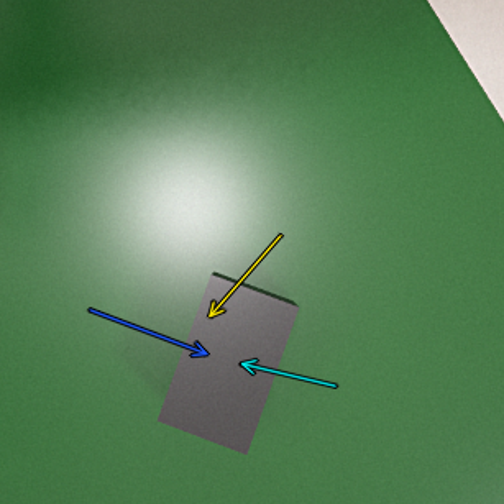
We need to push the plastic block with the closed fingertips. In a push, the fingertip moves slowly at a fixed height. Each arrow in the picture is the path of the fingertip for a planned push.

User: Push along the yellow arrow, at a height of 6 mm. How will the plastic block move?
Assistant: It slides, and turns counterclockwise by about 15° (seen from above).
